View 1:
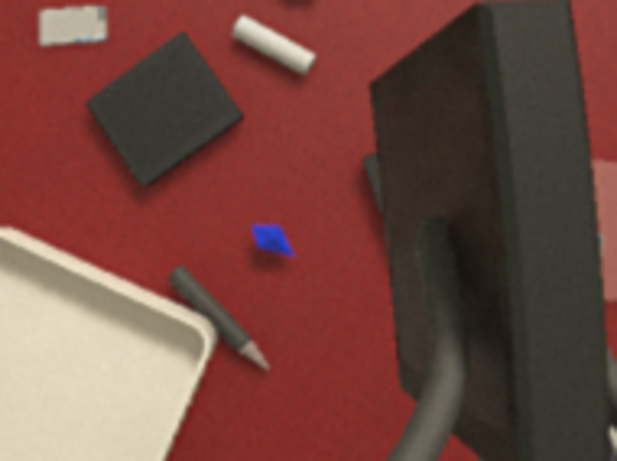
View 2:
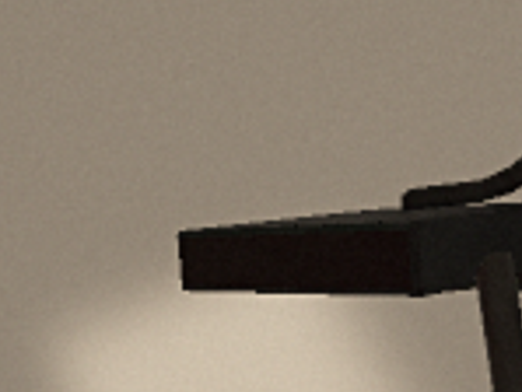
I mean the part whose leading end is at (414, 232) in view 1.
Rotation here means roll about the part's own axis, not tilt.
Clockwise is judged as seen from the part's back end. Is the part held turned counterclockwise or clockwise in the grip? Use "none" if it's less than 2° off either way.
counterclockwise
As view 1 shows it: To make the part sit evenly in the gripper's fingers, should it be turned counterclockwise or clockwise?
clockwise
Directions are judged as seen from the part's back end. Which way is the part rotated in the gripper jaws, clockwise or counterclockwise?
counterclockwise
